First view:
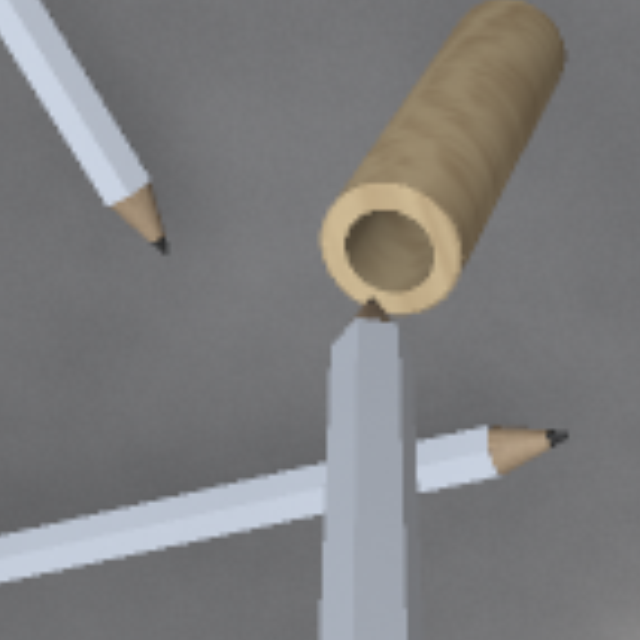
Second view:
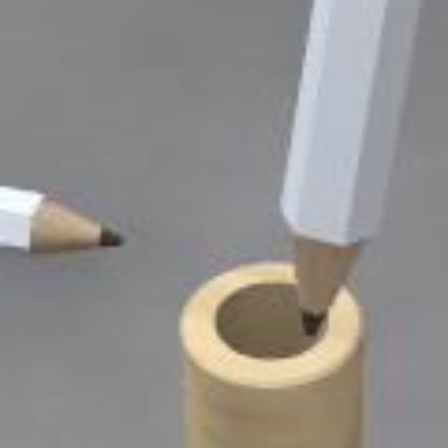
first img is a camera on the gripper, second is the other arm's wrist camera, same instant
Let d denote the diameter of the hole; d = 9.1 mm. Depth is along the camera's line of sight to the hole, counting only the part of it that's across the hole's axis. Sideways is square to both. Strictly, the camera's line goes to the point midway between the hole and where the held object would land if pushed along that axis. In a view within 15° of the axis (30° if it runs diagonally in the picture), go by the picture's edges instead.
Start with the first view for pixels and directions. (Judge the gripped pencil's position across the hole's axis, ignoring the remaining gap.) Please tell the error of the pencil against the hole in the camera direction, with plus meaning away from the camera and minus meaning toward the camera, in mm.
+5 mm
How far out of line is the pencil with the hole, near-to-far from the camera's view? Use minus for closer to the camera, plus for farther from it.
+5 mm
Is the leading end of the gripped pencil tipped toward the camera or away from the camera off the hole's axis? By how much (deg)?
away, 7°
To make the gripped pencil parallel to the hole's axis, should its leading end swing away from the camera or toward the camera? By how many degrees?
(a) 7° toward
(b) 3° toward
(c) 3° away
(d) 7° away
a
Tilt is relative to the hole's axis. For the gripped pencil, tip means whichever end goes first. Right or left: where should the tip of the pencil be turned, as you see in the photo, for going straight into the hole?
right
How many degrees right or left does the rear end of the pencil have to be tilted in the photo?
14° left.
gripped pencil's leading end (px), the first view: (371, 300)
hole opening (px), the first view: (389, 251)
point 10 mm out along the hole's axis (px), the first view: (361, 298)
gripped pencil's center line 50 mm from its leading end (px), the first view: (371, 623)
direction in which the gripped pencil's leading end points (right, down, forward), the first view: [0.00, -0.39, 0.92]
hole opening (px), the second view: (271, 320)
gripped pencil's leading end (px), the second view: (310, 334)
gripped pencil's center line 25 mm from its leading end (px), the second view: (360, 41)
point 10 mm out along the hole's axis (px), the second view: (269, 224)
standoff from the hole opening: 2 mm
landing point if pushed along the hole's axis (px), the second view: (310, 352)
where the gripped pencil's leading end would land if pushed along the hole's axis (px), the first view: (376, 291)
